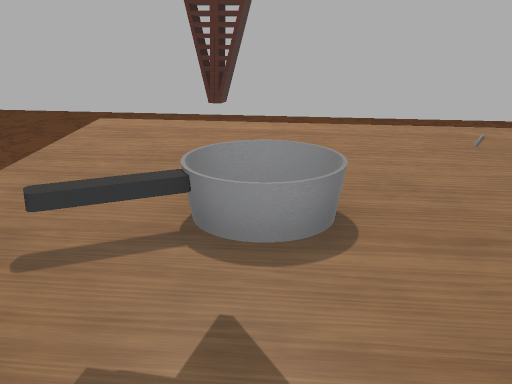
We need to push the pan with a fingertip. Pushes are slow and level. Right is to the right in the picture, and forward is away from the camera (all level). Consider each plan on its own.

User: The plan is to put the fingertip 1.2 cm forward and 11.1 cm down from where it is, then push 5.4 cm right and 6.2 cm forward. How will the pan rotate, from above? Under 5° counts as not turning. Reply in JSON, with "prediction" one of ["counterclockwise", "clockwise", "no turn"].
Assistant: {"prediction": "counterclockwise"}

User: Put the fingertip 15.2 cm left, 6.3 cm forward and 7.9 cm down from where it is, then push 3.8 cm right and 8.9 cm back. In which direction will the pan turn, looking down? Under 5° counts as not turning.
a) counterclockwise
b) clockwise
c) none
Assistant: a

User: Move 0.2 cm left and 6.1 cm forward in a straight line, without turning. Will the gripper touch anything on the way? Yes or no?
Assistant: No

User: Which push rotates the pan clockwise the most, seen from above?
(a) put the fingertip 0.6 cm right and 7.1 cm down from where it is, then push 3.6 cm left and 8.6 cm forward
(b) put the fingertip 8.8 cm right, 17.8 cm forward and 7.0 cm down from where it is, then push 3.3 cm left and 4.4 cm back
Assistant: (a)

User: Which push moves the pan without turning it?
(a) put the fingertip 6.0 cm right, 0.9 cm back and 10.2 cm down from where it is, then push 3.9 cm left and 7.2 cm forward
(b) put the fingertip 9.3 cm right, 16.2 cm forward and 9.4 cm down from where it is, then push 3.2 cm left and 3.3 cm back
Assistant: (b)

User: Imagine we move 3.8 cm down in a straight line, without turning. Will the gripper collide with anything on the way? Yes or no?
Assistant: No

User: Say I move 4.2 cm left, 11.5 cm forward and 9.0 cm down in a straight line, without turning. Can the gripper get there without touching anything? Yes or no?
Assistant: No

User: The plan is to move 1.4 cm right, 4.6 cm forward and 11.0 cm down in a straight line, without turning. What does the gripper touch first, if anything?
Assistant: The pan

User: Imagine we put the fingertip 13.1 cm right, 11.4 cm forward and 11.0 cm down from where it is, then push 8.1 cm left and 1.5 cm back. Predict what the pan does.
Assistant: It slides along with almost no turn.
